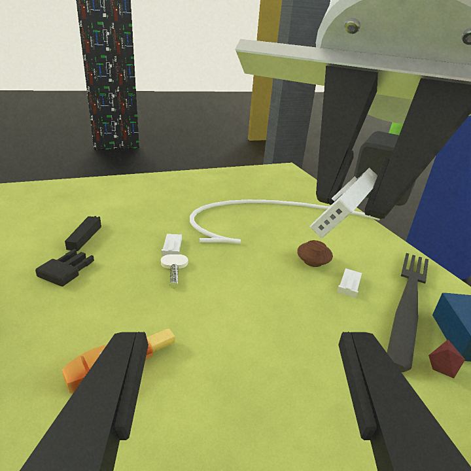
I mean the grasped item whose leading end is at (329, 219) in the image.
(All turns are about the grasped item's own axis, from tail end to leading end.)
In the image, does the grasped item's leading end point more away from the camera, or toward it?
toward
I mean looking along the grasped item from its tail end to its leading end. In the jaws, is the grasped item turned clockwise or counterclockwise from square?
counterclockwise
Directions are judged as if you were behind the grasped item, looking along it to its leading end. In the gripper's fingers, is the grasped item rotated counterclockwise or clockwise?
counterclockwise
